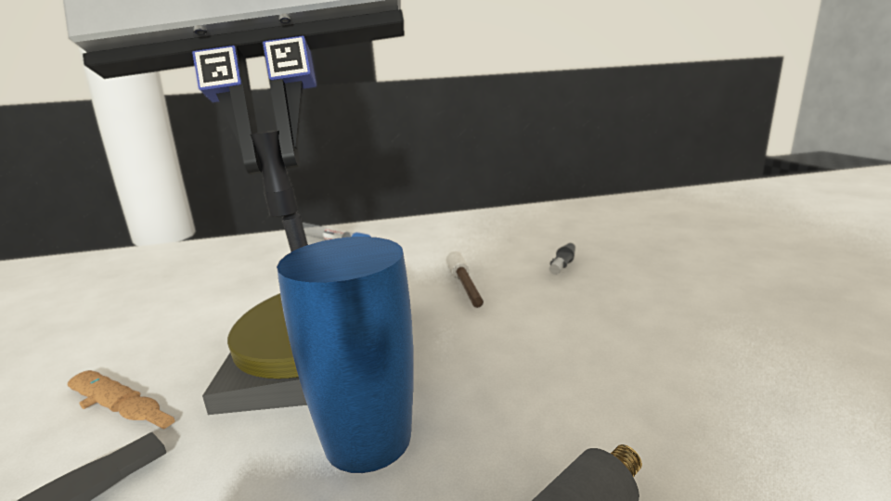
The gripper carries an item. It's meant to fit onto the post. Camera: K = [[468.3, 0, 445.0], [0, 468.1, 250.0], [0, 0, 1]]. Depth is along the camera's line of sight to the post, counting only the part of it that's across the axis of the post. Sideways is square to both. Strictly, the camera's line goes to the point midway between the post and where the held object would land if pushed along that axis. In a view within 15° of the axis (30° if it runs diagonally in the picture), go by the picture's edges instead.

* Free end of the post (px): (290, 213)
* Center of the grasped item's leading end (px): (284, 213)
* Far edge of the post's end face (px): (289, 212)
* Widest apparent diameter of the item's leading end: 29 px
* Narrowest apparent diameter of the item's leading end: 6 px
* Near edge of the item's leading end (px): (284, 216)
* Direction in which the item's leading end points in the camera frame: [0.11, 0.93, 0.34]
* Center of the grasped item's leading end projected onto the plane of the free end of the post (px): (284, 215)
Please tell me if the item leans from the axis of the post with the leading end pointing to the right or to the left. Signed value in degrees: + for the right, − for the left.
-2
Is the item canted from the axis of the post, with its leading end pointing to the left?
Yes
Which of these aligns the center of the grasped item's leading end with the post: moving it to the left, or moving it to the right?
Right
